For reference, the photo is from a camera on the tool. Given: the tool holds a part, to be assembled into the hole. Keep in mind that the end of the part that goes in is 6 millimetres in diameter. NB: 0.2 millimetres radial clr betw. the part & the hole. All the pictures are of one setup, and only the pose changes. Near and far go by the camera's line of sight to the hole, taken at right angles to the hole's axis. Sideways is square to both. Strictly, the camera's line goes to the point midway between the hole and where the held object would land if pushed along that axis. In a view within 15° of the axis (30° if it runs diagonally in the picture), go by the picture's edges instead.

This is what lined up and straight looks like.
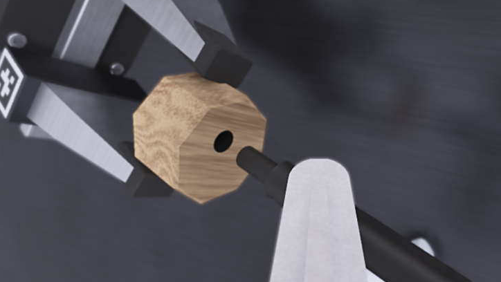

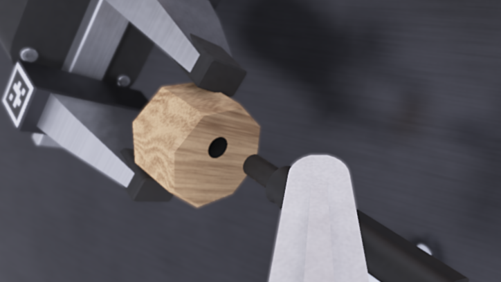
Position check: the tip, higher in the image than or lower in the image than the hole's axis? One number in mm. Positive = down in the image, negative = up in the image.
-2
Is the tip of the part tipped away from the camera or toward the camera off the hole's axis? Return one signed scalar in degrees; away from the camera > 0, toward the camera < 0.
6.9
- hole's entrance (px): [217, 147]

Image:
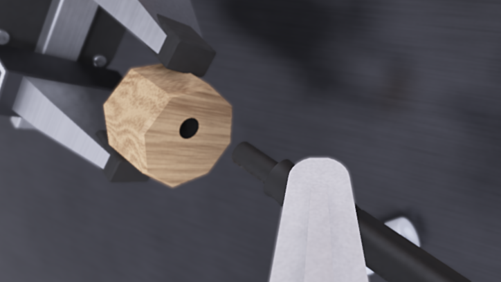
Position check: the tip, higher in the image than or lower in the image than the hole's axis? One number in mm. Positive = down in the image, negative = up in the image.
-3
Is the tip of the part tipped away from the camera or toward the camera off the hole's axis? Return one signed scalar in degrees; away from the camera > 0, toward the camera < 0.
-7.2
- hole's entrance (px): [189, 128]

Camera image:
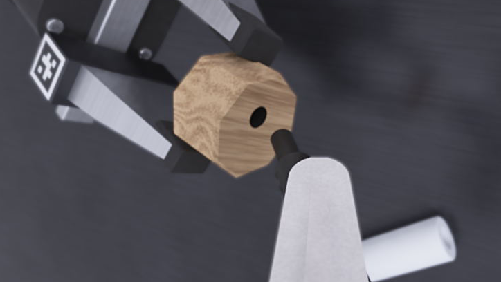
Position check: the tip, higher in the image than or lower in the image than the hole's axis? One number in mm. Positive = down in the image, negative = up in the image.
1
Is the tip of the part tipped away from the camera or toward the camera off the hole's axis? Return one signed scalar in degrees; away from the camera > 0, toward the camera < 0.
20.6
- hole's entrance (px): [258, 117]

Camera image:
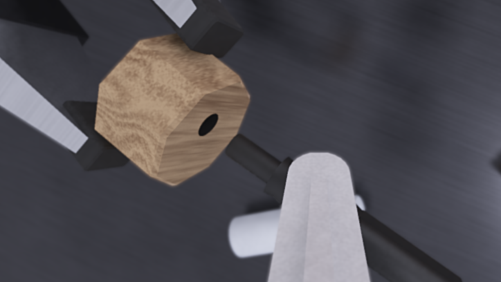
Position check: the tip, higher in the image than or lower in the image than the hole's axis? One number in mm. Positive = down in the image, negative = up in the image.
0
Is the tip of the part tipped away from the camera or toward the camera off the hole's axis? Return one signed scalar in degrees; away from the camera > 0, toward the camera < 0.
-3.9
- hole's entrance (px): [208, 125]

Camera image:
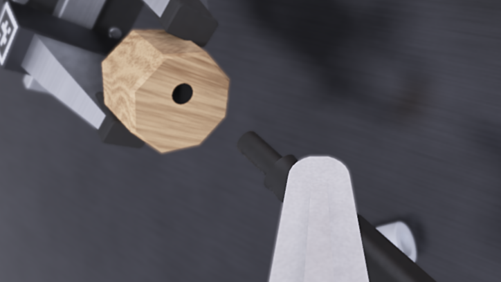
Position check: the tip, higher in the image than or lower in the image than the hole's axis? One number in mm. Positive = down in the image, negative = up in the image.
-1
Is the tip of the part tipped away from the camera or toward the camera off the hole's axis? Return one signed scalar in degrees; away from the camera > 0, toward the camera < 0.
-10.9
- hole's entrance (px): [182, 93]
